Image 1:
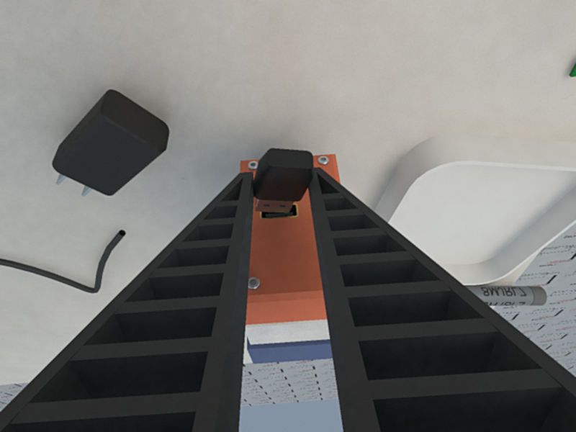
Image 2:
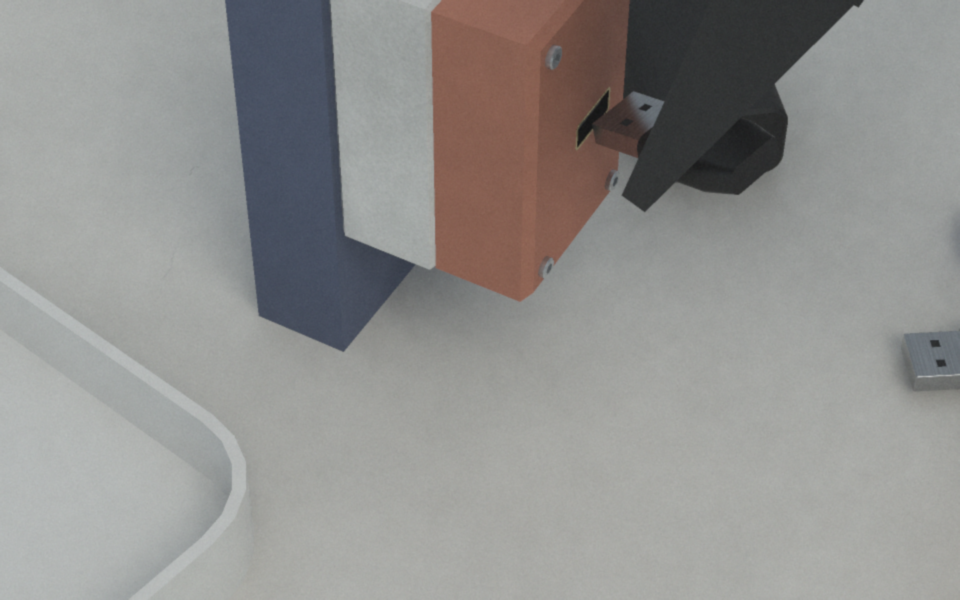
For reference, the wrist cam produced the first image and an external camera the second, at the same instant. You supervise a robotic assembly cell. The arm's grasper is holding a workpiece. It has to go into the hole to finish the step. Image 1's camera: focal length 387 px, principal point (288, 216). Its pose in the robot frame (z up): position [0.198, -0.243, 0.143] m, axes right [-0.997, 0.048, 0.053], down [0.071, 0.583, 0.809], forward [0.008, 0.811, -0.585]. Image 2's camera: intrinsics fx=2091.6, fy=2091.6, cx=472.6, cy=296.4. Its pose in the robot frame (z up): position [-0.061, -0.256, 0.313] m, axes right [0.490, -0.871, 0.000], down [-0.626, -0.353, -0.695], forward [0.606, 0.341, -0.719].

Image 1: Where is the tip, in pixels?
(271, 206)

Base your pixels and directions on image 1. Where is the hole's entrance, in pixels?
(279, 211)

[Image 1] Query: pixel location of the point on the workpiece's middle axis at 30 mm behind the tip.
(288, 163)

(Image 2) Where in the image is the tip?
(614, 117)

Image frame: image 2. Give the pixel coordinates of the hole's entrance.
(592, 118)

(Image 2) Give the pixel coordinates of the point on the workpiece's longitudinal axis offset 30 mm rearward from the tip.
(744, 161)

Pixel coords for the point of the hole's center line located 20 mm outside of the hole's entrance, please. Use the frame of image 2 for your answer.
(692, 154)

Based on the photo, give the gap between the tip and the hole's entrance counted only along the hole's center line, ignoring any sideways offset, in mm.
3 mm

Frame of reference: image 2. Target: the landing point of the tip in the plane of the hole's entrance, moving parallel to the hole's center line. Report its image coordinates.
(598, 111)

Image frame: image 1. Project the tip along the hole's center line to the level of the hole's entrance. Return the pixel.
(272, 211)

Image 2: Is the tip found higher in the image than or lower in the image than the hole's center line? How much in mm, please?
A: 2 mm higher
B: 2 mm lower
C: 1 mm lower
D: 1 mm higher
A

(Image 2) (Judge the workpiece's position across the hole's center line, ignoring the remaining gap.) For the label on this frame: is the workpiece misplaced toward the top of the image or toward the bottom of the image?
Top

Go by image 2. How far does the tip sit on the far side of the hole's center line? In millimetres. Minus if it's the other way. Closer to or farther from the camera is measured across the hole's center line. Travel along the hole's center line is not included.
2

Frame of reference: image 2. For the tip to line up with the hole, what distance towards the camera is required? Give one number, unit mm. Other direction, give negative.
2

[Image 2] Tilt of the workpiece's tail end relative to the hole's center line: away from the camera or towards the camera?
Towards

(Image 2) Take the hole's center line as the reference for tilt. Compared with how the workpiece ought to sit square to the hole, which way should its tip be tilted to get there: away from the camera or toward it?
Toward it

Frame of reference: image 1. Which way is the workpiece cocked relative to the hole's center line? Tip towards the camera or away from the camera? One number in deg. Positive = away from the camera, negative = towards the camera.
15

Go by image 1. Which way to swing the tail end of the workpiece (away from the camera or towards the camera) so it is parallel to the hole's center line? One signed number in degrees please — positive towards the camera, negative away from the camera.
-15
